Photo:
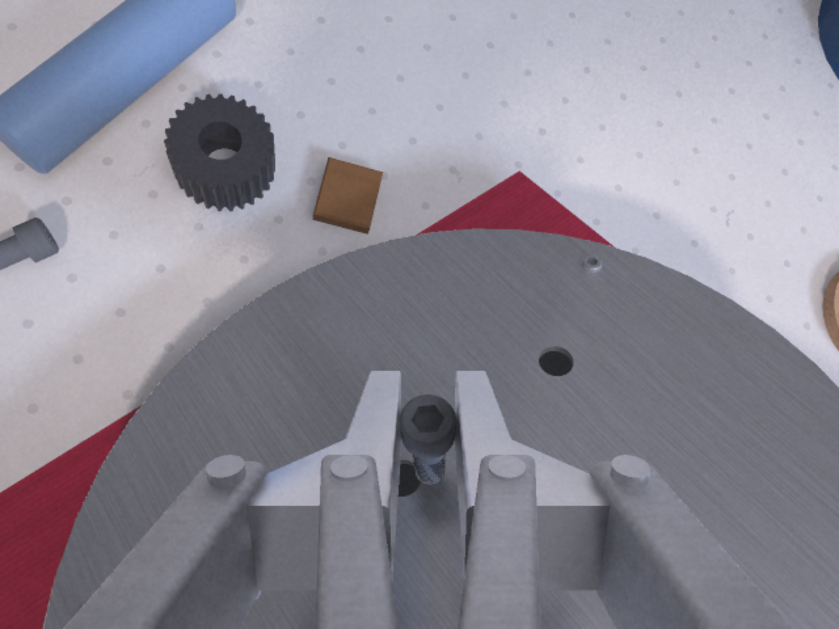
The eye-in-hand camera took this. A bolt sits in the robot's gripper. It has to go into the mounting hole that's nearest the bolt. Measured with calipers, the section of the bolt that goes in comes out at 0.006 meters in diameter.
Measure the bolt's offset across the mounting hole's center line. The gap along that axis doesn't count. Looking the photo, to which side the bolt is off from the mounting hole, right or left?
Right
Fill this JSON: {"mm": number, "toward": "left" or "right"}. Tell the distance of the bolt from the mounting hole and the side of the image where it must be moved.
{"mm": 5.5, "toward": "left"}
